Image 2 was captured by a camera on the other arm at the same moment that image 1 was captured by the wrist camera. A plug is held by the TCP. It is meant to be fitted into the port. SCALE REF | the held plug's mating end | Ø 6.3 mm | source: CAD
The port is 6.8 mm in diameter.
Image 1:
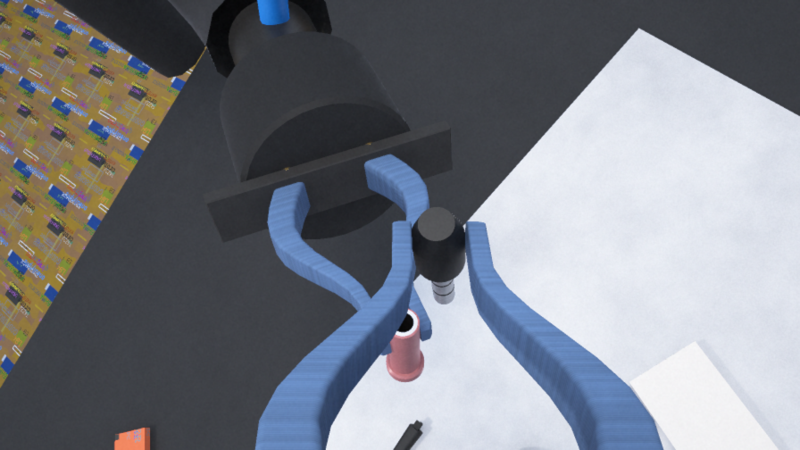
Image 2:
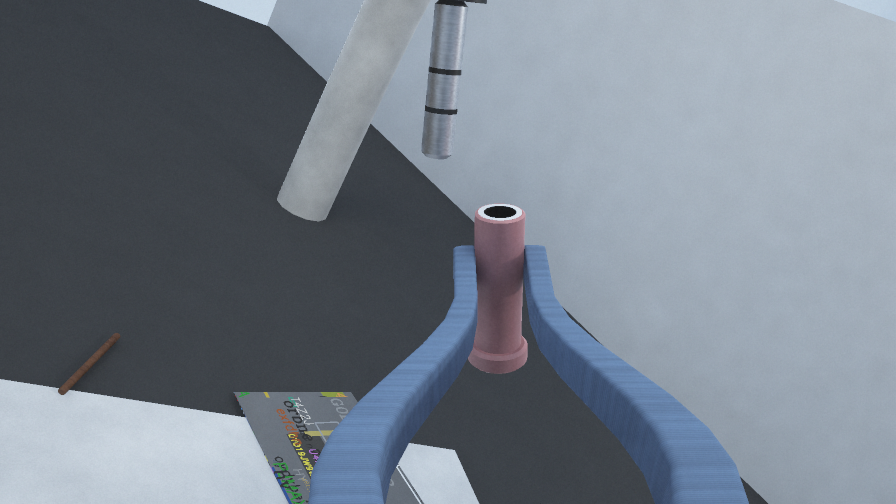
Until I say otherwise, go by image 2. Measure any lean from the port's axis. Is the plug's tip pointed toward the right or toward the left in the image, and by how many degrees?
Toward the left, 6°
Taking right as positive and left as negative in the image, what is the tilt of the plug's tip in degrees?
-6°
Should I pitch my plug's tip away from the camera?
Yes.
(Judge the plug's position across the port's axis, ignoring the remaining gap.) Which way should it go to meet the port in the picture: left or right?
Right
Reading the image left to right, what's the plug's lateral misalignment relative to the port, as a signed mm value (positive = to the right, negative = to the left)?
-13 mm
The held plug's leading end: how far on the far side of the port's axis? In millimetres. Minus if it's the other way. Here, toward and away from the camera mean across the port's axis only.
1
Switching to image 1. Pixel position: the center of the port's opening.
[402, 322]
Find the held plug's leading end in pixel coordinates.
[444, 295]
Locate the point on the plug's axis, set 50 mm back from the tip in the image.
[436, 226]
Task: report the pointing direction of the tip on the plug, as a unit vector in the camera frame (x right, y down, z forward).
[0.09, 0.42, 0.90]
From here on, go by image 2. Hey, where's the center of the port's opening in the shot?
[500, 212]
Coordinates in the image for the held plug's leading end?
[436, 156]
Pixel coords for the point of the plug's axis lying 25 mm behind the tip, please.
[449, 27]
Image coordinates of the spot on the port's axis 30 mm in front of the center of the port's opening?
[503, 64]
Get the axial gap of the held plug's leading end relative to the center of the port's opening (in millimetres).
12 mm
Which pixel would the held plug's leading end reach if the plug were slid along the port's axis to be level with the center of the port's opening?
[437, 210]
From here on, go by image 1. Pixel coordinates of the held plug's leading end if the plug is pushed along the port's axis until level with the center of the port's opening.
[443, 312]
